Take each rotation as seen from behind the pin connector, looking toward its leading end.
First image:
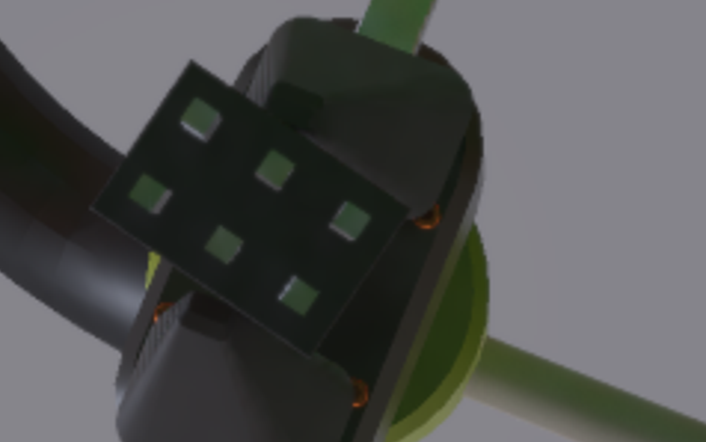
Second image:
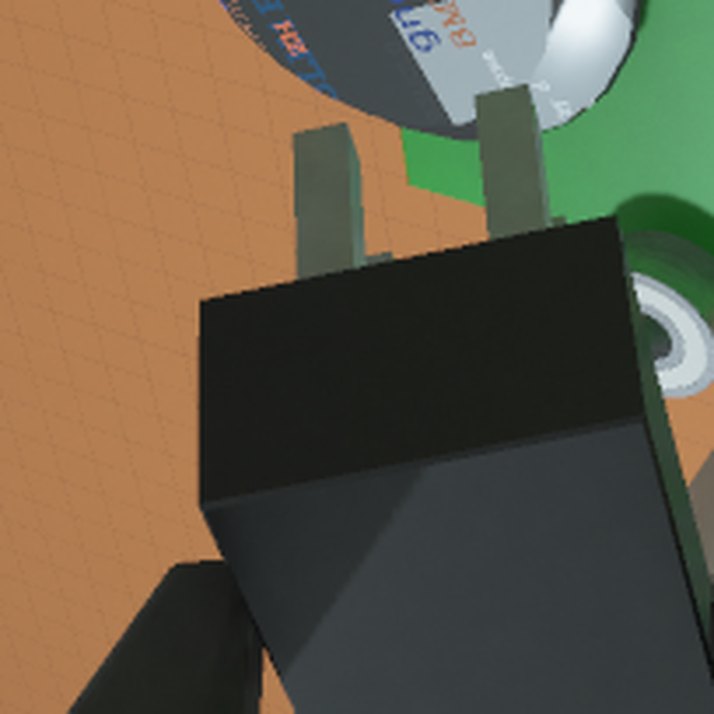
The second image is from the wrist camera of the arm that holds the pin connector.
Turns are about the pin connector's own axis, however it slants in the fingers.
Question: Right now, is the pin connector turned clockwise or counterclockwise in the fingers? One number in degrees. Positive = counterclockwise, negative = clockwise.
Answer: 12
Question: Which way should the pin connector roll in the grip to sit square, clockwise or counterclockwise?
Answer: clockwise
